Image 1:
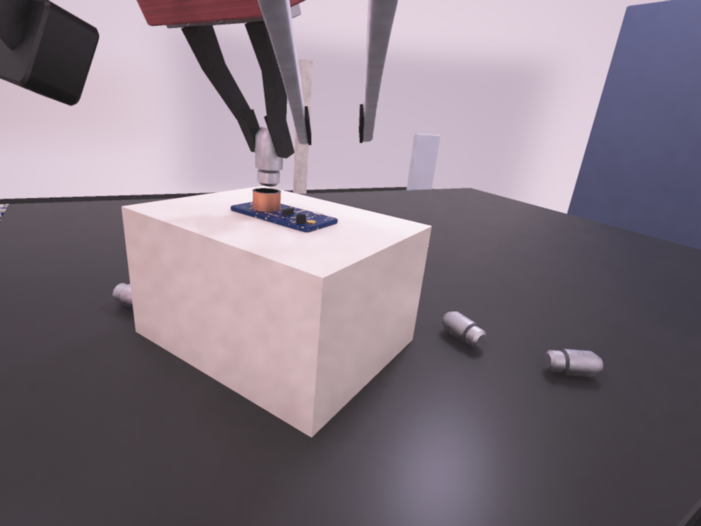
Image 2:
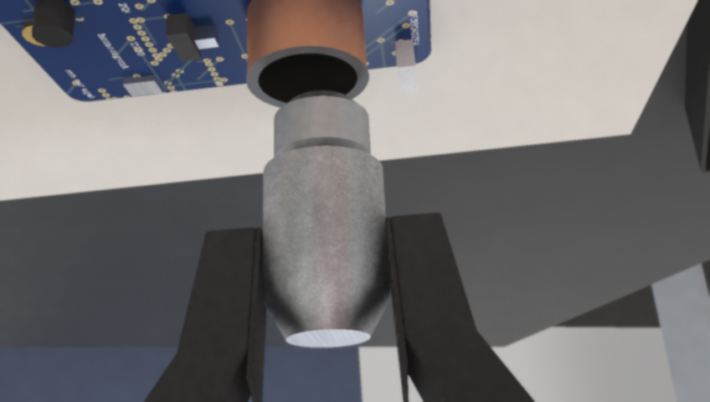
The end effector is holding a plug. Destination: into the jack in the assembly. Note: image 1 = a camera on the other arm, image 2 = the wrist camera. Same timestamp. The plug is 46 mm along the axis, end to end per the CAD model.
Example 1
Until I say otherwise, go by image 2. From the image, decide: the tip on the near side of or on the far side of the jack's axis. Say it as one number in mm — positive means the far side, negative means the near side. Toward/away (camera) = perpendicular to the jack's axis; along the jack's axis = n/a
3
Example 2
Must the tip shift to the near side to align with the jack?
Yes
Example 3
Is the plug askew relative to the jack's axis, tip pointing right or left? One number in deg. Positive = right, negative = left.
1.1
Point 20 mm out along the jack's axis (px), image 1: (267, 166)
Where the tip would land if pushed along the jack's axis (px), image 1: (268, 189)
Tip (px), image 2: (321, 107)
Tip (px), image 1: (268, 184)
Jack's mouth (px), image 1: (266, 190)
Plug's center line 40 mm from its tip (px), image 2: (327, 306)
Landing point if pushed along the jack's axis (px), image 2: (320, 88)
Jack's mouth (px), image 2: (308, 80)
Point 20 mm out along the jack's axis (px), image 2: (312, 174)
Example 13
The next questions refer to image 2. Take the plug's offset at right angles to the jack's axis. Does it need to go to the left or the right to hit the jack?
left
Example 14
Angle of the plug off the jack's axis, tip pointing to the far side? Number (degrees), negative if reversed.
0.1
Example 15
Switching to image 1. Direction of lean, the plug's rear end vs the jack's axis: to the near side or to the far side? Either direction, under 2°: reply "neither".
neither
